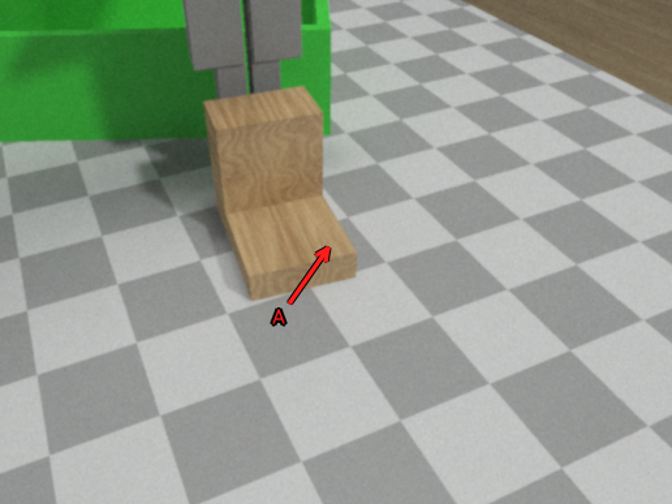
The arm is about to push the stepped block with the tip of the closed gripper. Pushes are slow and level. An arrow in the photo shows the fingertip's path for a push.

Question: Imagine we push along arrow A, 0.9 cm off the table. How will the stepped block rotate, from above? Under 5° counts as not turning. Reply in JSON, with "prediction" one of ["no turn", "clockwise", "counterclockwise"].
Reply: {"prediction": "counterclockwise"}
